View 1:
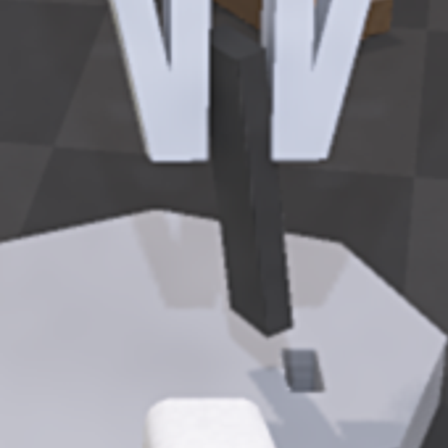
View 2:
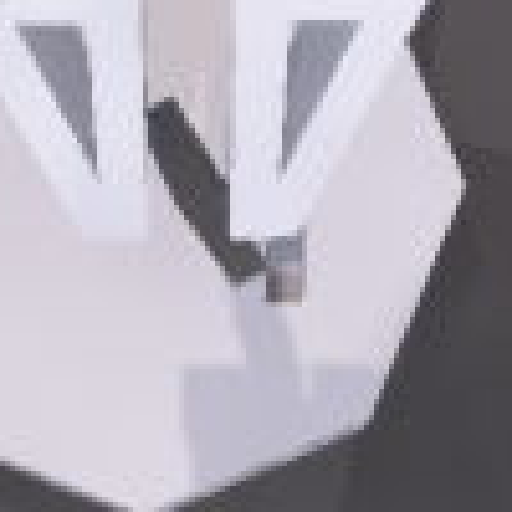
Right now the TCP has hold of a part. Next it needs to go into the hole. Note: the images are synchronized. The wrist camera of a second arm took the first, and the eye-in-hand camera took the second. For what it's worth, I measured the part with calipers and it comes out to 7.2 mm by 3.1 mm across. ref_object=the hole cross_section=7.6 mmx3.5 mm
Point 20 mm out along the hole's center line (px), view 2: [294, 201]
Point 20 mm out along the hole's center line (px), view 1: [318, 183]
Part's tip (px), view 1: [261, 317]
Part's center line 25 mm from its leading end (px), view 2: [183, 164]

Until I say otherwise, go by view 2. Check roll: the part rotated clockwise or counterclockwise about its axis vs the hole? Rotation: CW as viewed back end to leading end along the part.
Counterclockwise
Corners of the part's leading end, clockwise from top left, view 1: [228, 307], [255, 296], [295, 327], [267, 338]

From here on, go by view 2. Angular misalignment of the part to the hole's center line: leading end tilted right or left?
Right

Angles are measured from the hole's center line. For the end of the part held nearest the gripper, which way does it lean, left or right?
left
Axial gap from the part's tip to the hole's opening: 5.8 mm
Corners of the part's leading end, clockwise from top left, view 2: [196, 207], [231, 189], [269, 270], [234, 287]

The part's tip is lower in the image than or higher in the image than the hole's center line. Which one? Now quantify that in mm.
Higher, 0.2 mm

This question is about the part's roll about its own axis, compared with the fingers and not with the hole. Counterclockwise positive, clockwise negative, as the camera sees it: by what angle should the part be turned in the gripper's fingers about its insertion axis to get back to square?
-25°
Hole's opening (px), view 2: [283, 255]
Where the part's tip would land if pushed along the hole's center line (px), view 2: [231, 253]
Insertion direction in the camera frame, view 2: [0.02, -0.04, 1.00]
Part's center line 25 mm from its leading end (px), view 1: [234, 76]
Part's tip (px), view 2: [232, 238]
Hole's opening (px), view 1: [302, 369]
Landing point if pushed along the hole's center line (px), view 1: [257, 368]

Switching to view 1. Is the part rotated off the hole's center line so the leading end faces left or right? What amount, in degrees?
Right, 9°

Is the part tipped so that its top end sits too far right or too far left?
left
